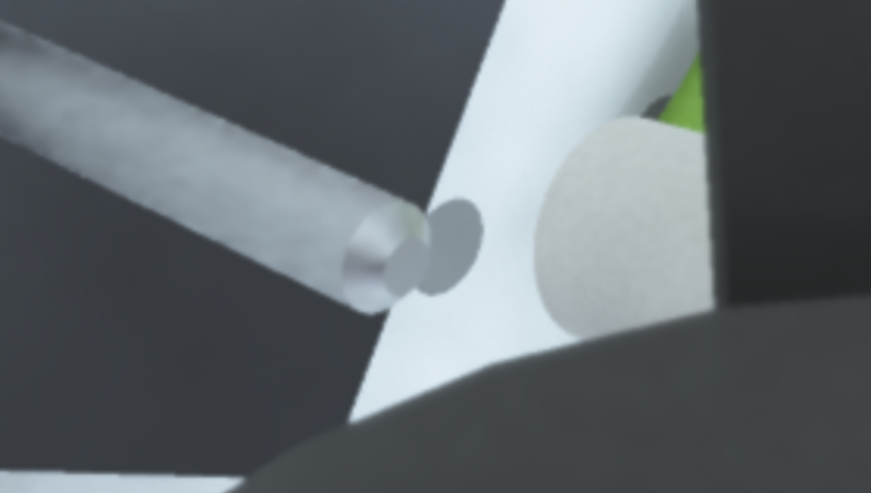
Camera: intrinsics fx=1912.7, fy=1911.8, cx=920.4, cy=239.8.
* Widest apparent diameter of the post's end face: 63 px
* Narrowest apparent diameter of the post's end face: 40 px
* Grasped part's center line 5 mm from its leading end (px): [665, 244]
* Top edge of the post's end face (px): [420, 238]
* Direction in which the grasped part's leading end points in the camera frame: [-0.83, -0.23, 0.51]
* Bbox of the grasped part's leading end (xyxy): [530, 116, 687, 339]
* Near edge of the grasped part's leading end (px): [542, 194]
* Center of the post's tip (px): [406, 267]
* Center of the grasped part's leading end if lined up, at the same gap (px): [511, 316]
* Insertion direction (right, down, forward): [-0.84, -0.33, 0.43]
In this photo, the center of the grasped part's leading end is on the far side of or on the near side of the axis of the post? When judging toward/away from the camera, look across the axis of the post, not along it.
Far side
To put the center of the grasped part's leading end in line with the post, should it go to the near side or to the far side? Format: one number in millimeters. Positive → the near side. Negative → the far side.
6.5
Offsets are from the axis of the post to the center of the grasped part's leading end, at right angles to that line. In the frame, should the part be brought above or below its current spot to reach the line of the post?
Below
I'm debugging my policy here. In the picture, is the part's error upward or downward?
Upward
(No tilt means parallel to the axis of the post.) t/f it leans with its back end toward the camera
true
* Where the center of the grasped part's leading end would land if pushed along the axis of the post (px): [509, 184]
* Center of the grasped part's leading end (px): [612, 228]
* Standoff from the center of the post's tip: 9.9 mm
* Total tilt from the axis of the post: 7.4°
